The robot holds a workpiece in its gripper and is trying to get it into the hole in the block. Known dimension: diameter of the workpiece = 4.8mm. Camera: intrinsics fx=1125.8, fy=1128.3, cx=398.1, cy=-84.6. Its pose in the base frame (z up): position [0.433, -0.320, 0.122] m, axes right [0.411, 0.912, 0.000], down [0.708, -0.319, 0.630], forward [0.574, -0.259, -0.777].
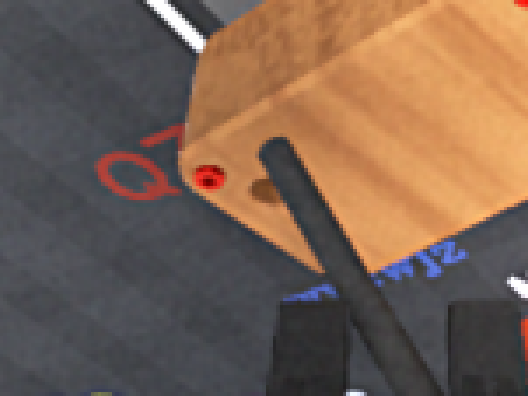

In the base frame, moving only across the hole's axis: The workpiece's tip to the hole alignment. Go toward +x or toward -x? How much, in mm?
+x, 10.6 mm
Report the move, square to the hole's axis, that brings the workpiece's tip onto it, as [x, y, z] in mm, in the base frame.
[10.6, -6.2, 0.0]
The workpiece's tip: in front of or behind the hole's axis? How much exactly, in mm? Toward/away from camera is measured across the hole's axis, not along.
in front, 12.2 mm
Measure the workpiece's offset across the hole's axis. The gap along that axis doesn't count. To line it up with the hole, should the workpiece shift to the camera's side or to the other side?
the other side
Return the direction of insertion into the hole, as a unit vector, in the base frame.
[0.00, 0.00, -1.00]
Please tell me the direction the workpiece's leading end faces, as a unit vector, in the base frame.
[-0.22, -0.44, -0.87]
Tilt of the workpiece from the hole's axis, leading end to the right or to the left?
left
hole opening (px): (271, 193)
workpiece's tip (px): (273, 148)
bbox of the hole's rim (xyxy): [249, 179, 293, 207]
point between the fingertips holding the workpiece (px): (398, 323)
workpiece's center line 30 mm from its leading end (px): (379, 328)
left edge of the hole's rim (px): (249, 191)
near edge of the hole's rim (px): (273, 179)
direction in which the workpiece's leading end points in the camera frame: [-0.49, -0.56, 0.67]
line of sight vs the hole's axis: 53 deg
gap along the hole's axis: 1.9 mm
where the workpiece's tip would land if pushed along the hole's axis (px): (274, 138)
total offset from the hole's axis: 12.2 mm
